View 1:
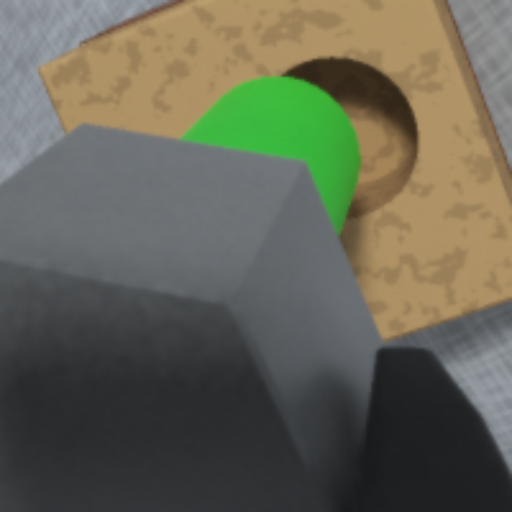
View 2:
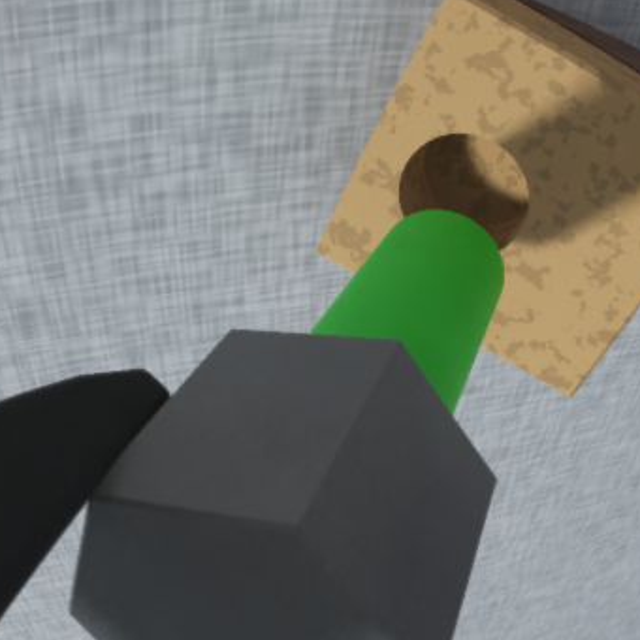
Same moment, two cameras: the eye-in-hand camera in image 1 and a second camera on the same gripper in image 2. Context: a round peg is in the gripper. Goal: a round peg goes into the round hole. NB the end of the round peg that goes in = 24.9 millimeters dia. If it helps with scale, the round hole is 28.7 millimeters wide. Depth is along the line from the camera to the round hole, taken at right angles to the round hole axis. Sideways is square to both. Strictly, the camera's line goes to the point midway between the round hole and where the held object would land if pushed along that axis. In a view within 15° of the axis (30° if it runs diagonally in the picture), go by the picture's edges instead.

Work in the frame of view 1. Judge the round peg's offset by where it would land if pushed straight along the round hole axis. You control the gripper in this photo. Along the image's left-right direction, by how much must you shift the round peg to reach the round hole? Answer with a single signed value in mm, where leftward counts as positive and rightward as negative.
-6 mm
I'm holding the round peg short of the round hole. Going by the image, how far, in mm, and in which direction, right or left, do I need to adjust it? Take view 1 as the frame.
6 mm, right
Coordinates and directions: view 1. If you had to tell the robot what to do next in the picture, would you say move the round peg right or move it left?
I'd say move it right.
